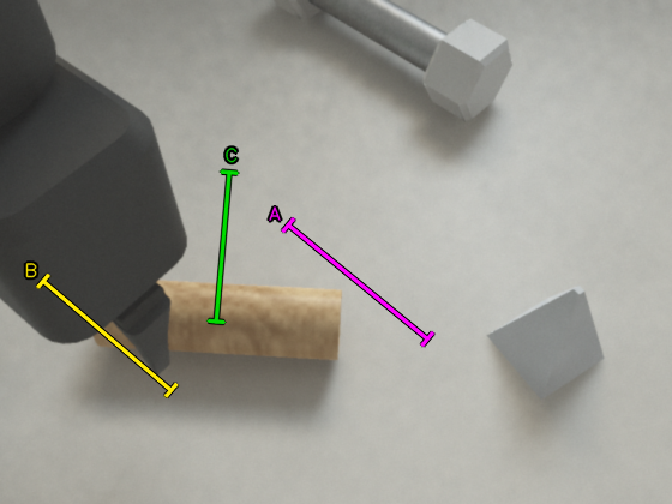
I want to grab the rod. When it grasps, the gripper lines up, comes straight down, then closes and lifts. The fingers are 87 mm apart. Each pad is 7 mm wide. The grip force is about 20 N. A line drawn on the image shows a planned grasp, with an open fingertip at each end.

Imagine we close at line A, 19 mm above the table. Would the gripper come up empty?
Yes.
